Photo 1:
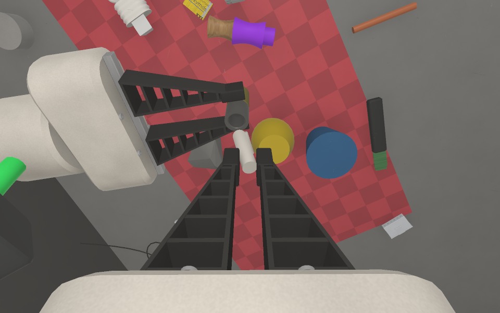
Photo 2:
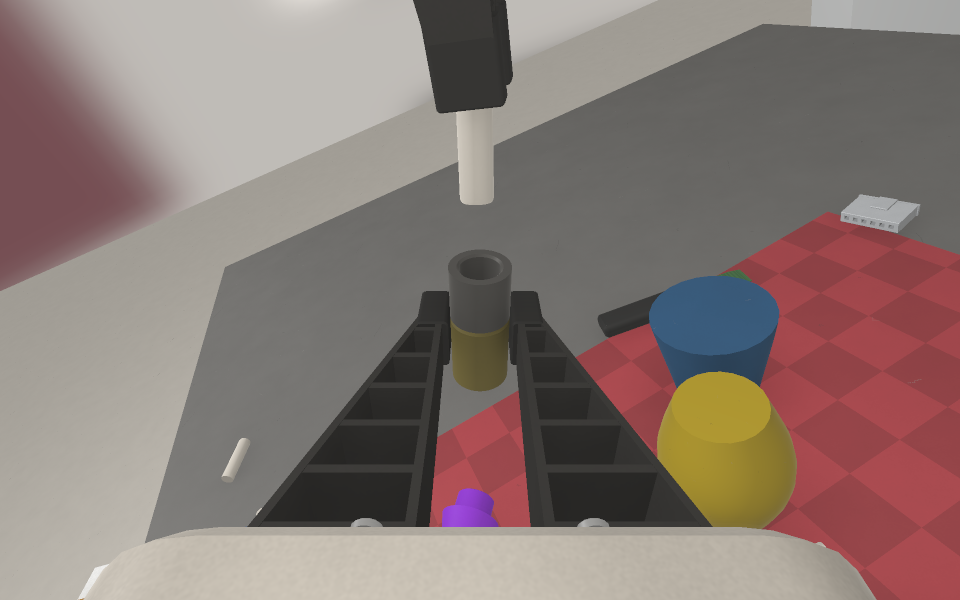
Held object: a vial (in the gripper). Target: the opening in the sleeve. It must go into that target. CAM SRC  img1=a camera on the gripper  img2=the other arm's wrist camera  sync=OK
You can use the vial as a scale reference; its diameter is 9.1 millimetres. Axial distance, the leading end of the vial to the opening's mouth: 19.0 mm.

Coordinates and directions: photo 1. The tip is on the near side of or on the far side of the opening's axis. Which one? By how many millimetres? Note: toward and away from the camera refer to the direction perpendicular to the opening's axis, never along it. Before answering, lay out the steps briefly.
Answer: Photo 1: tip at (238, 134), opening at (236, 121)
Photo 2: tip at (477, 201), opening at (479, 266)
Let g be the gap along the axis, d the offset away from photo 1's camera, and s the offset to the right in photo 1
s ≈ 2.4 mm
In photo 1 it looks 9.2 mm out along the axis: 0.54 g + 0.84 d - 0.01 s = 9.2
In photo 2 it looks 17.2 mm out along the axis: 0.83 g - 0.12 d + 0.54 s = 17.2
Solving: g = 19.0 mm, d = -1.2 mm
So: Near side, 1.2 mm
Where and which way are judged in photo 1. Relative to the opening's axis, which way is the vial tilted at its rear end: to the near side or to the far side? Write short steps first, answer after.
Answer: Tip at (238, 134)
30 mm back along its center line: (247, 161)
If it were straight, that would be at (236, 163)
The difference has a component of 2.7 px to the near side
At about 1.24 px/mm, that's 2.7 / 1.24 = 2.2 mm
Its rear end leans asin(2.2 / 30) = 4° that way, so its tip points to the far side
So: Near side
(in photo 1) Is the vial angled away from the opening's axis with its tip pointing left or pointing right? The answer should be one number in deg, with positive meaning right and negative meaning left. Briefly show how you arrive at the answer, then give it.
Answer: Tip at (238, 134)
30 mm back along its center line: (247, 161)
If it were straight, that would be at (236, 163)
The difference has a component of 10.5 px right
At about 1.65 px/mm, that's 10.5 / 1.65 = 6.4 mm
Its rear end leans asin(6.4 / 30) = 12° that way, so its tip points left
So: -12
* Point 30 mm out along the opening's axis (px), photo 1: (234, 145)
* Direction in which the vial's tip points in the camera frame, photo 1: [-0.21, -0.59, 0.78]
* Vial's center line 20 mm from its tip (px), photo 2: (474, 122)
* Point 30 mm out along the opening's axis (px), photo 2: (479, 165)
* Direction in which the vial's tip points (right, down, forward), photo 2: [0.03, 0.91, 0.41]
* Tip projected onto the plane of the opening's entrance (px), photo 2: (477, 261)
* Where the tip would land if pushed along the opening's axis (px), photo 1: (239, 120)
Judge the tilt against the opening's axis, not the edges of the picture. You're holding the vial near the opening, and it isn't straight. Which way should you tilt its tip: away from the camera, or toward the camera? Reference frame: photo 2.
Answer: away
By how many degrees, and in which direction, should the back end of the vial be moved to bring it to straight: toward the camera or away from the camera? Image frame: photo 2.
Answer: 13°, toward the camera
